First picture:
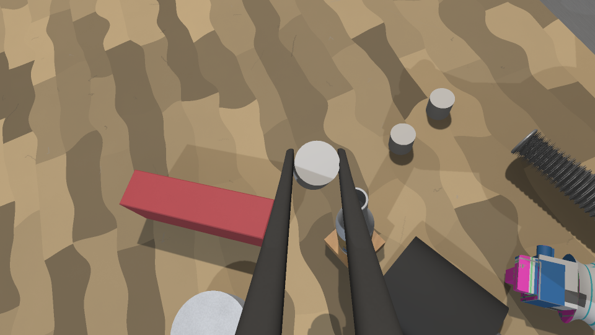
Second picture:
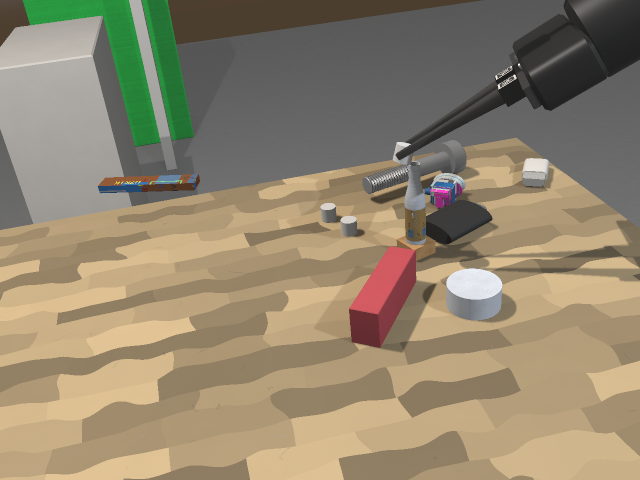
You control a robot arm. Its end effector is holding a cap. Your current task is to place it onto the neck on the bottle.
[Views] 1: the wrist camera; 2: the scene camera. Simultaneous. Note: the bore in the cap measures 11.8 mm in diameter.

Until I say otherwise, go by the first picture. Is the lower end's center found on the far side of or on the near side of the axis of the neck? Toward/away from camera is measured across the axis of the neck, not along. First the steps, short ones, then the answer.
The first picture: lower end at x=313, y=169, neck at x=355, y=199
The second picture: lower end at x=401, y=162, neck at x=414, y=163
Let g be the gap along the axis, d the offset away from the first picture's camera, and s the offset to the right in the first picture
s ≈ -15.0 mm
In the first picture it looks 11.0 mm out along the axis: 0.31 g + 0.94 d + 0.15 s = 11.0
In the second picture it looks 1.8 mm out along the axis: 0.91 g - 0.01 d + 0.41 s = 1.8
Solving: g = 8.9 mm, d = 11.2 mm
So: Far side
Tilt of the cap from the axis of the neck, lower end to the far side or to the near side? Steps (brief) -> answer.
Lower end at x=313, y=169
10 mm back along its center line: x=315, y=165
If it were straight, that would be at x=310, y=159
The difference has a component of 6.4 px to the near side
At about 2.48 px/mm, that's 6.4 / 2.48 = 2.6 mm
Its rear end leans asin(2.6 / 10) = 15° that way, so its lower end points to the far side
So: Far side
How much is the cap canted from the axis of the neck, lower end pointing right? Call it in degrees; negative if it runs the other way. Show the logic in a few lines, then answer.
Lower end at x=313, y=169
10 mm back along its center line: x=315, y=165
If it were straight, that would be at x=310, y=159
The difference has a component of 4.5 px right
At about 2.72 px/mm, that's 4.5 / 2.72 = 1.7 mm
Its rear end leans asin(1.7 / 10) = 10° that way, so its lower end points left
So: -10
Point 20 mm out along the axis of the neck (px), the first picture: x=355, y=181
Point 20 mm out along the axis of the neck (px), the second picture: x=413, y=142
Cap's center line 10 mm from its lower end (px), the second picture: x=404, y=150
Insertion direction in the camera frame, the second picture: [0.09, 0.86, 0.50]
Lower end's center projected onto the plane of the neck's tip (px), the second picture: x=402, y=171
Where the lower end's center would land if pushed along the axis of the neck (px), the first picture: x=315, y=178
